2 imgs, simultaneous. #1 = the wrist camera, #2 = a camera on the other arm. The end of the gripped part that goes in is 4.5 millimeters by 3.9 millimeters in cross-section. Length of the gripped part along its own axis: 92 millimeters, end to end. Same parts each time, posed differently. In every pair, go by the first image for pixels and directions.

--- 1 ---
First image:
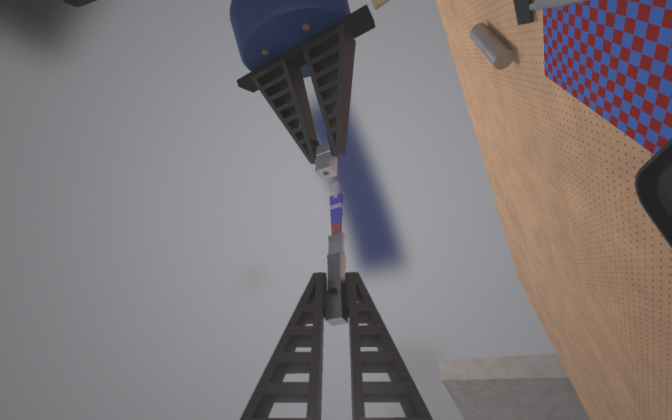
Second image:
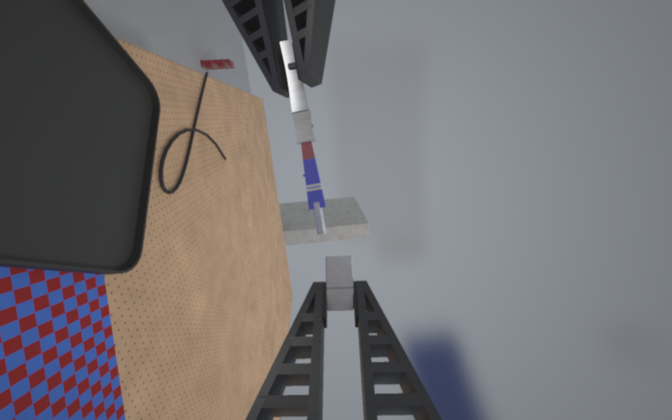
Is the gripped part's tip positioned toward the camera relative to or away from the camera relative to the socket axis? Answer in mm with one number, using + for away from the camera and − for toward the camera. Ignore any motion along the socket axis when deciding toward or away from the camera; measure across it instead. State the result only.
-4

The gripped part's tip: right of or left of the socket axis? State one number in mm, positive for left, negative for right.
-7

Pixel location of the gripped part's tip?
(336, 183)

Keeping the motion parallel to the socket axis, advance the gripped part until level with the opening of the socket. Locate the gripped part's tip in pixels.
(336, 170)

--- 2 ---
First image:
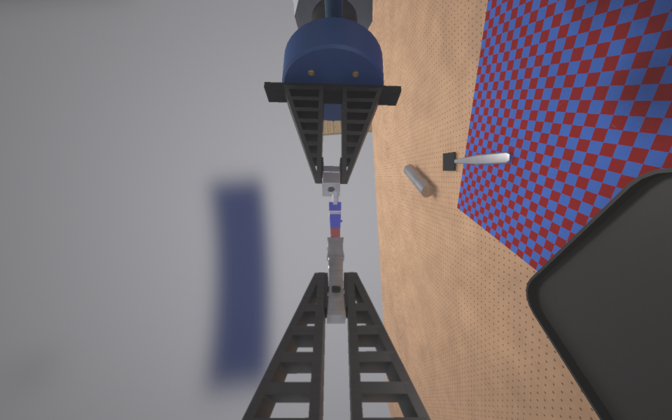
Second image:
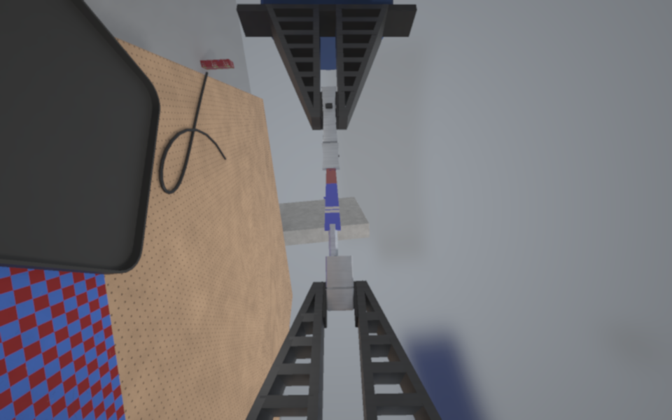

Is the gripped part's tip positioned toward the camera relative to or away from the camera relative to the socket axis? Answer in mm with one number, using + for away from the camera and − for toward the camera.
2

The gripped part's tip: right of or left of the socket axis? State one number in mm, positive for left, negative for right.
-3

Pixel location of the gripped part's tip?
(334, 192)

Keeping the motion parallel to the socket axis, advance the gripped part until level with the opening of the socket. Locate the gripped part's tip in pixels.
(334, 192)

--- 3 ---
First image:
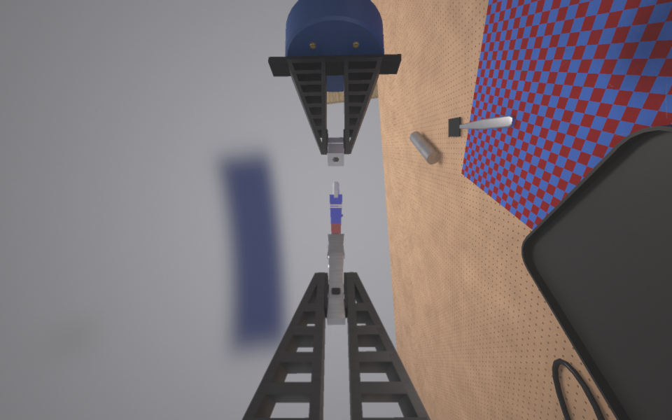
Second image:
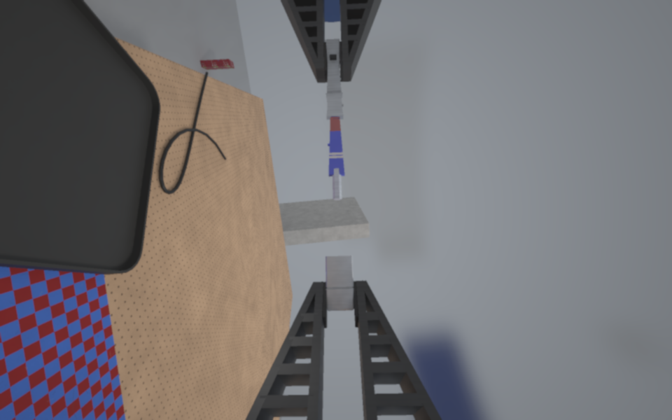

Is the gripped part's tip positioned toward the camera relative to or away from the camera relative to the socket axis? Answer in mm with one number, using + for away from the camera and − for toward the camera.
0

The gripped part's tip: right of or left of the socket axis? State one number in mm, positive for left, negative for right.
0

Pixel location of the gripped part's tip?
(335, 183)

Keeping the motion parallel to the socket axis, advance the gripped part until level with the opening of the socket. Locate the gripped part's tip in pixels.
(335, 159)

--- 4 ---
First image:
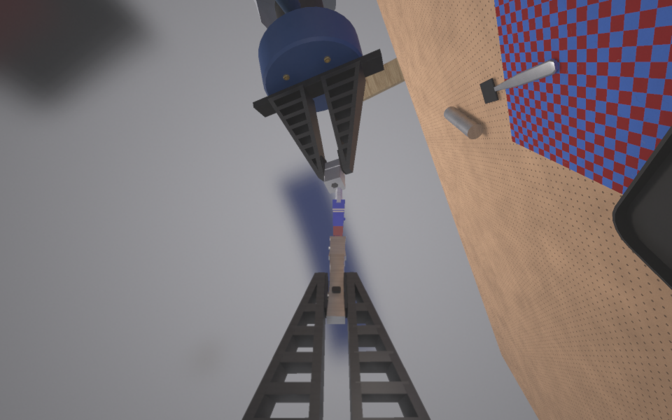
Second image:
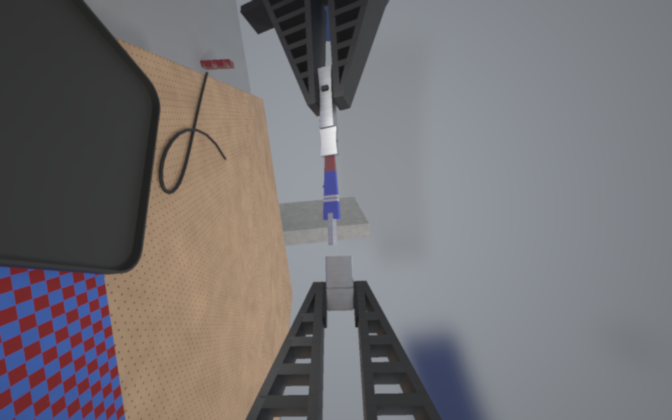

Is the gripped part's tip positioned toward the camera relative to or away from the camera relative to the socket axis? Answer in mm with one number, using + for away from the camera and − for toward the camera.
-1

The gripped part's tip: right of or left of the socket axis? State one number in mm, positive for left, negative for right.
-3

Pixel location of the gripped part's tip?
(338, 189)

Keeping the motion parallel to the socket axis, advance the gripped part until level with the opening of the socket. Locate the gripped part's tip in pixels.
(338, 184)

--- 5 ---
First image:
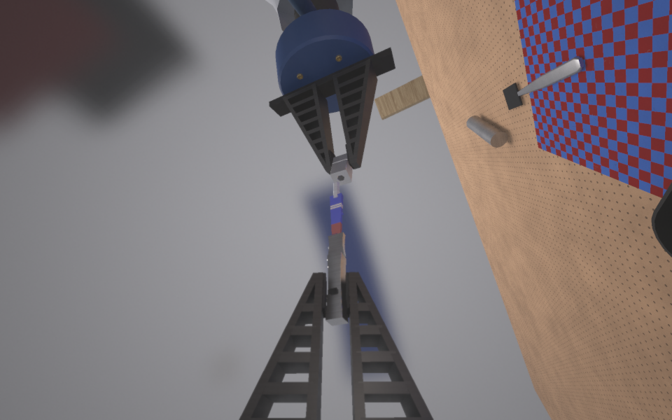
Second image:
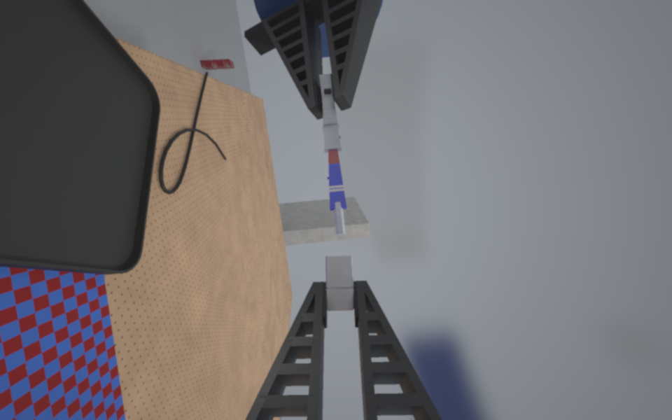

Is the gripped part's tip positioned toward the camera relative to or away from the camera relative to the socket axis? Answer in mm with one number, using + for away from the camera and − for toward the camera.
-2

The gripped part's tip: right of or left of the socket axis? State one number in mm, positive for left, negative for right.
3

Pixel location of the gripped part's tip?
(336, 183)

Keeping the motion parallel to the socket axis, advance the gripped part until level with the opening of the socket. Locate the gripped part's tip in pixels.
(337, 175)
